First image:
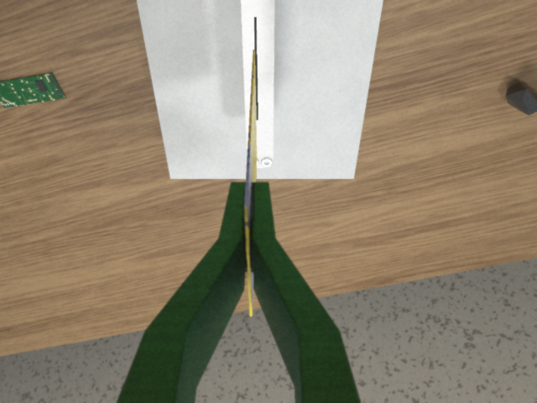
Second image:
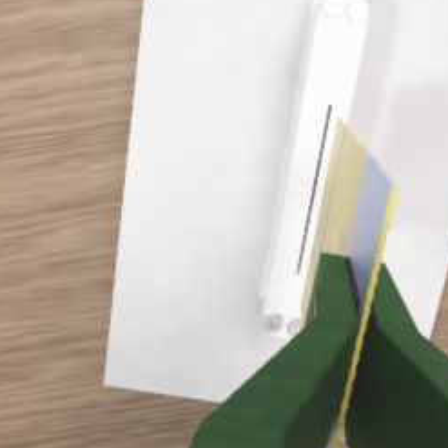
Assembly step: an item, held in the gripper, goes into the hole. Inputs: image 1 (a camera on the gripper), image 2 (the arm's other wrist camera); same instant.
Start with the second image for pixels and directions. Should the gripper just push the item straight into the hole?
Yes. It's lined up and straight, so push it straight in.
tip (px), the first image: x=255, y=107
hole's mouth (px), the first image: x=256, y=72
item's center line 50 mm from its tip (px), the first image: x=251, y=187
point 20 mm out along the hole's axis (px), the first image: x=255, y=96
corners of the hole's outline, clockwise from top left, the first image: x=253, y=18, x=256, y=18, x=258, y=118, x=255, y=118
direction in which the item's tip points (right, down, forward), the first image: [0.00, -0.71, 0.71]
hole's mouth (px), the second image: x=313, y=192
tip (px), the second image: x=319, y=216
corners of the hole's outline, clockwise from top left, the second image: x=327, y=107, x=332, y=108, x=300, y=272, x=296, y=271
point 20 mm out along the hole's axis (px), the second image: x=317, y=208
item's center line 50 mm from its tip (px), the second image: x=336, y=277
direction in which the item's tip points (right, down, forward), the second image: [-0.01, -0.33, 0.94]
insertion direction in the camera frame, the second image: [0.00, -0.33, 0.94]
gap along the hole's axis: 28.5 mm
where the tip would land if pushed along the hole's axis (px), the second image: x=313, y=193
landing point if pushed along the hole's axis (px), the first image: x=256, y=72
